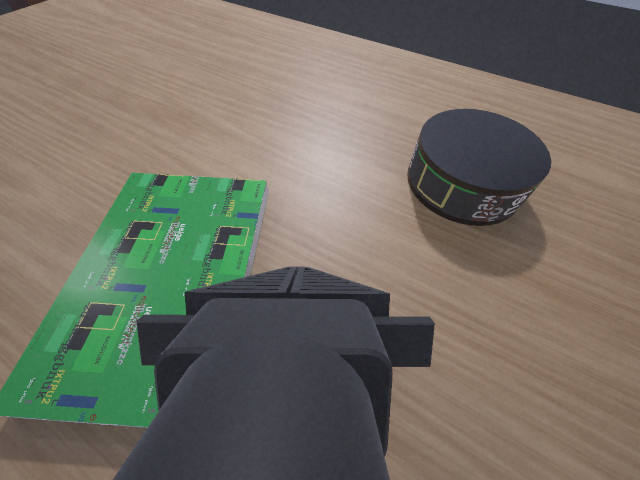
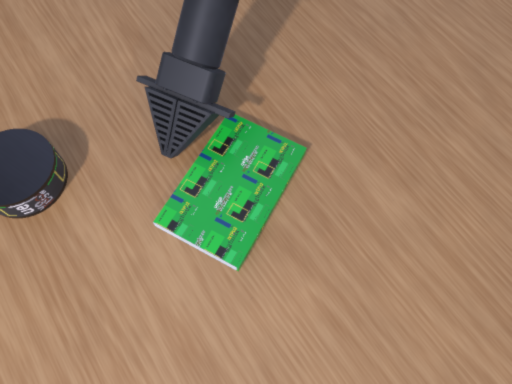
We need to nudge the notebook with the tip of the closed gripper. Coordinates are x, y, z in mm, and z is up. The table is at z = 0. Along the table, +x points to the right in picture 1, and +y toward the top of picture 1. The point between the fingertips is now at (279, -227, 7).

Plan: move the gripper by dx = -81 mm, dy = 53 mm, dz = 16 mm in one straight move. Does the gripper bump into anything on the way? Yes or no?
Yes

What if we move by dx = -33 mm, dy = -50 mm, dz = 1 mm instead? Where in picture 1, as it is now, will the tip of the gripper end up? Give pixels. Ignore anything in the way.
(224, 372)
